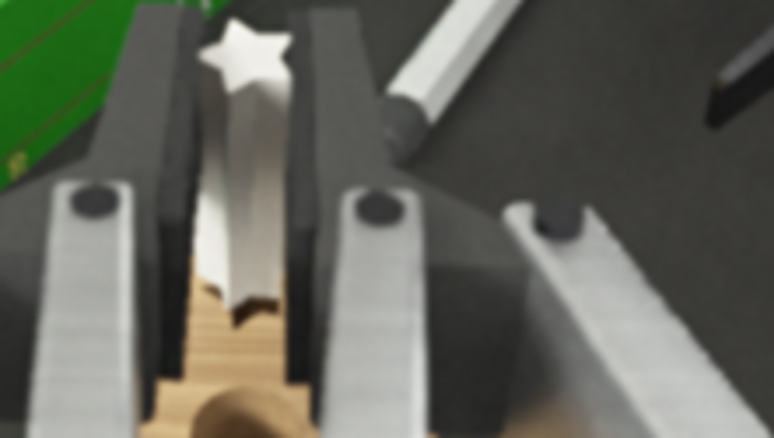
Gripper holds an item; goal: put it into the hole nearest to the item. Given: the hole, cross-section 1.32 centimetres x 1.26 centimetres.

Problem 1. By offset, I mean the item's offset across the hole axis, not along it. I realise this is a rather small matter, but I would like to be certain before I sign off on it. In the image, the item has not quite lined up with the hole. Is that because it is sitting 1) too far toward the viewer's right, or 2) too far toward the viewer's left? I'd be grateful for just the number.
2
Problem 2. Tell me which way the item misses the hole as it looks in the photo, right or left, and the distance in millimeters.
Left, 1.1 millimeters
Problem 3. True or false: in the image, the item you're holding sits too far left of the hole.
True
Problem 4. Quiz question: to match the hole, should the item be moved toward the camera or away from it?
Away from it
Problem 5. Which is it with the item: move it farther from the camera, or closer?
Move it farther from the camera, 2.3 mm.
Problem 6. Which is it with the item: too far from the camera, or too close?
Too close to the camera, 2.3 mm.
